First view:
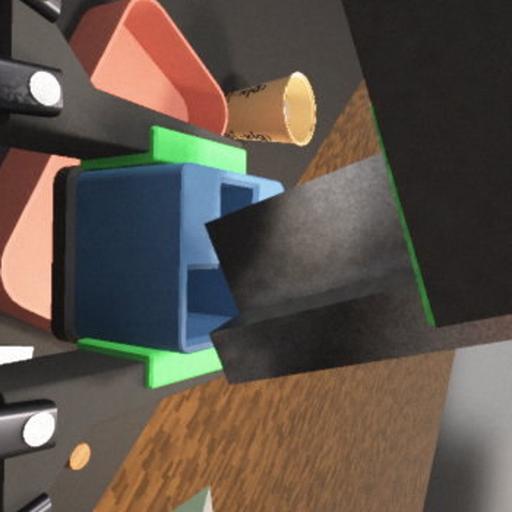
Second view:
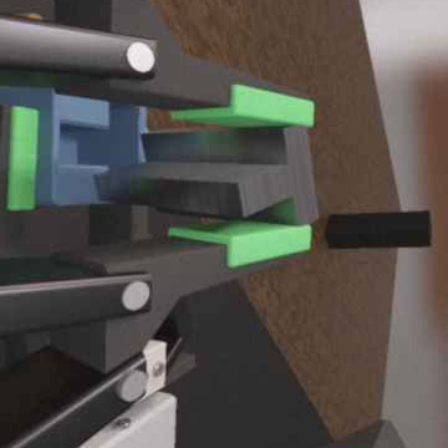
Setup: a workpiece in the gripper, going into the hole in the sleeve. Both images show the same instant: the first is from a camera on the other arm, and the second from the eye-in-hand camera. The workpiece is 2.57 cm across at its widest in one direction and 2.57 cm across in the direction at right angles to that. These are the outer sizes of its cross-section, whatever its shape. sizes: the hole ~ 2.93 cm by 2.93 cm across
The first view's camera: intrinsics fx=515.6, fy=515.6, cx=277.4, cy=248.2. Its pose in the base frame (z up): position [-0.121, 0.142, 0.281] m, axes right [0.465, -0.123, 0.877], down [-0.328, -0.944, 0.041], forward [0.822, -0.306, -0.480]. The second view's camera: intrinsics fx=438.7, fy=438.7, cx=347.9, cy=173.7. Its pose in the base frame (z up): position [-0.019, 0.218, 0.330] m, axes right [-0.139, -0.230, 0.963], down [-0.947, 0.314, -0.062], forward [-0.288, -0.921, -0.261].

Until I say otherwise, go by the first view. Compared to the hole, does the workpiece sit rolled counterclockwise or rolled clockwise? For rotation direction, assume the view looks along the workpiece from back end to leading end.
Counterclockwise
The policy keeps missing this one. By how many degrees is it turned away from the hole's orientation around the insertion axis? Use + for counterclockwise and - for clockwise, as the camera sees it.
15°
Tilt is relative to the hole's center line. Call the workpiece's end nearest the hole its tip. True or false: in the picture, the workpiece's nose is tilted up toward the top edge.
False
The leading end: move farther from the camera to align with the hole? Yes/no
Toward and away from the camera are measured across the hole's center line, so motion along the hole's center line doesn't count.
Yes
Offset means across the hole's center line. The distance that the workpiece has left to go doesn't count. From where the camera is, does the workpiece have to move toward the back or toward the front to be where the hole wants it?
back
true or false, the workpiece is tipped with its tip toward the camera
false
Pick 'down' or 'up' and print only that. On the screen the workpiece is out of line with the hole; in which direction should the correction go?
up
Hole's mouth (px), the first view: x=239, y=257
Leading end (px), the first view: x=243, y=285
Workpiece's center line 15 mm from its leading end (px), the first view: x=312, y=265
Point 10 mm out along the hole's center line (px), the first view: x=281, y=259
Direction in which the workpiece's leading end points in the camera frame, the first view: [-0.80, 0.26, 0.54]
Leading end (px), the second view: x=137, y=176
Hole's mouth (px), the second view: x=105, y=147
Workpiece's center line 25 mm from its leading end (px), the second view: x=188, y=179
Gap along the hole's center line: 7 mm
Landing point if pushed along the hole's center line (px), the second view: x=117, y=176
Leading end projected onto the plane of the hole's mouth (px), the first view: x=211, y=283
